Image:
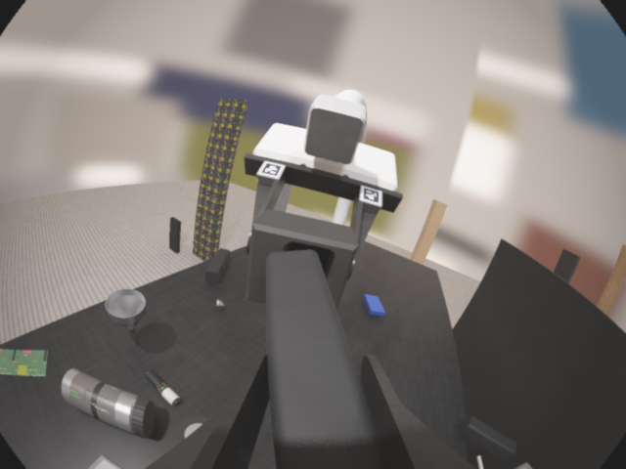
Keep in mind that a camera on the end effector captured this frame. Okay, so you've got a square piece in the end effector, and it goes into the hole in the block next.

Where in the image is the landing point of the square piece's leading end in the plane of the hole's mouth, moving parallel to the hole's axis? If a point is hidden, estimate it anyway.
(294, 266)
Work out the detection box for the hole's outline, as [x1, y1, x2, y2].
[278, 241, 336, 293]
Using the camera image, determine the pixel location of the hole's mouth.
(306, 268)
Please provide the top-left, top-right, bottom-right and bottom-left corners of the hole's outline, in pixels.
(286, 241), (336, 252), (324, 293), (278, 283)
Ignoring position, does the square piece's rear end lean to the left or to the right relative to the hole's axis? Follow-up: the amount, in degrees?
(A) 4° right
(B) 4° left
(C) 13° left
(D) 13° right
D
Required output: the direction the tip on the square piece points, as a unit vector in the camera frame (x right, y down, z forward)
[-0.16, -0.46, 0.87]
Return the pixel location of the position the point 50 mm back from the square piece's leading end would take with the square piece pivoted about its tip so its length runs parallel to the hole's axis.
(275, 345)
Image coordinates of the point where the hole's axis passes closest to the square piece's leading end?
(305, 274)
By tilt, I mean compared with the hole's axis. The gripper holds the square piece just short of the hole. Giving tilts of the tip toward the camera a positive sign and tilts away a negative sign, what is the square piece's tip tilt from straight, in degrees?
+5°
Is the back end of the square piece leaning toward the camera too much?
No
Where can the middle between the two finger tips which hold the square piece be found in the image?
(316, 370)
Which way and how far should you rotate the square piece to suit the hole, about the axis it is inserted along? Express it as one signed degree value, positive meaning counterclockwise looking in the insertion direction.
-12°
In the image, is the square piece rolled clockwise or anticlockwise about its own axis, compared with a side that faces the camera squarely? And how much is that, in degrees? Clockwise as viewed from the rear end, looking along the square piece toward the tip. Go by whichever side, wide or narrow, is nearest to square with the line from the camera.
clockwise, 5°
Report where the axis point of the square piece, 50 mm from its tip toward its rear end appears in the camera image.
(306, 354)
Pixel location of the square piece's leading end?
(292, 272)
